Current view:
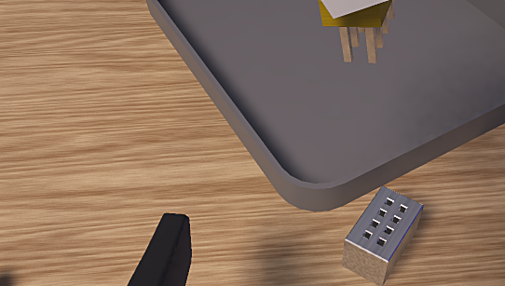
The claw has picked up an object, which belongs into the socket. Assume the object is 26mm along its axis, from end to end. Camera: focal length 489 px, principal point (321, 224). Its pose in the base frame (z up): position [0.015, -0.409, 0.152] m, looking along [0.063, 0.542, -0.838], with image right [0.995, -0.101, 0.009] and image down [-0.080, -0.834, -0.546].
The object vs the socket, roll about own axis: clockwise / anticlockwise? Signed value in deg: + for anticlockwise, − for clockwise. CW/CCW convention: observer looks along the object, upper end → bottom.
+14.4

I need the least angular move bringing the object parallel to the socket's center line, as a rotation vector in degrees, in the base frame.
[5, 10, 0]

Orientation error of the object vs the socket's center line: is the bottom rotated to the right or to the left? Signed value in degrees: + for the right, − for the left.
+10.6

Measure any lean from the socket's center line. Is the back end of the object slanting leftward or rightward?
It slants leftward.

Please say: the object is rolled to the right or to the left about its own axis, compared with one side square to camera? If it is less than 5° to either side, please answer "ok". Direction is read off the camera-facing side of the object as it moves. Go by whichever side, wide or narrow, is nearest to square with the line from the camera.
Left

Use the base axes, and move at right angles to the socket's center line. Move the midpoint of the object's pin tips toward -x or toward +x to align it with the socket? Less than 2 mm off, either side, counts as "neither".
+x

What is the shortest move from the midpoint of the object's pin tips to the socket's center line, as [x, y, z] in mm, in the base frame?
[11.2, -1.4, 0.0]

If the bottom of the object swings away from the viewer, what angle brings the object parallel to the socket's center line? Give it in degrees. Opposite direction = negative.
+1.9
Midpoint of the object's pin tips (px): (370, 37)
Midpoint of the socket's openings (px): (385, 221)
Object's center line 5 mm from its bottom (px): (368, 15)
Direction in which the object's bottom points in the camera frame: [0.17, 0.59, 0.79]
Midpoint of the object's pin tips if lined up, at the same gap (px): (424, 38)
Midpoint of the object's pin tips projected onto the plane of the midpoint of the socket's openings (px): (350, 220)
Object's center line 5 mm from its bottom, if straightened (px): (372, 16)
